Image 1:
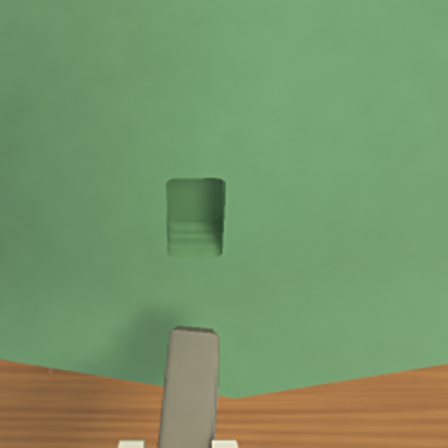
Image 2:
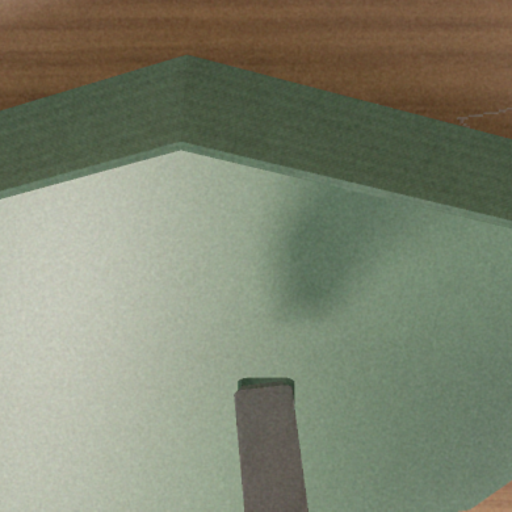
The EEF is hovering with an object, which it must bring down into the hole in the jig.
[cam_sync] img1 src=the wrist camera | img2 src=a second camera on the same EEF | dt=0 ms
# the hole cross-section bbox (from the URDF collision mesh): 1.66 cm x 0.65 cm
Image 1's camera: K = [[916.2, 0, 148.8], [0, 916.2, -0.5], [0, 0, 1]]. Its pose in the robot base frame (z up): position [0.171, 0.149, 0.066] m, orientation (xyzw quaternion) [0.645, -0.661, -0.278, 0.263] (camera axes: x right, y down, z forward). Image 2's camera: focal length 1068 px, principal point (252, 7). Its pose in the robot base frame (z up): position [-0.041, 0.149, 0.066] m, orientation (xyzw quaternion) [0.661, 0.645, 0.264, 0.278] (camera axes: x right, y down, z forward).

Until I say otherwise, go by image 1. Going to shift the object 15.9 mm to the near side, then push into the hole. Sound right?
No. Tilt the object's back end 6 deg right and 3 deg to the near side, pivoting on its tip. Then make that move, and slide it straight in.
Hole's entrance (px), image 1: (195, 220)
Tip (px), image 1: (195, 351)
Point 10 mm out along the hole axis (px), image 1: (197, 304)
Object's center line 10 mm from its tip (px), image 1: (188, 440)
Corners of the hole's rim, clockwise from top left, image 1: (165, 178), (226, 177), (222, 257), (167, 258)
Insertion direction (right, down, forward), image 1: [0.01, -0.71, 0.71]
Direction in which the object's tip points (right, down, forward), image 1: [0.12, -0.74, 0.67]
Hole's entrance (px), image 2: (267, 410)
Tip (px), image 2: (264, 417)
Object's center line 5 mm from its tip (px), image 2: (270, 466)
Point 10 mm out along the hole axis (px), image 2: (267, 498)
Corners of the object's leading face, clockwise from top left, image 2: (242, 385), (282, 380), (285, 447), (248, 451)
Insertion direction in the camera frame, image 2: [0.01, -0.71, 0.71]
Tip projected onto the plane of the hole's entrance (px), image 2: (264, 344)
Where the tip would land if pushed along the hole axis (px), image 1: (194, 288)
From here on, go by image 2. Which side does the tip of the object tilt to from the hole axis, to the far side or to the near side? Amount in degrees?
Far side, 3 deg
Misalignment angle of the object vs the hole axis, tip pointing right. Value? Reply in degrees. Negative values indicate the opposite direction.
-6
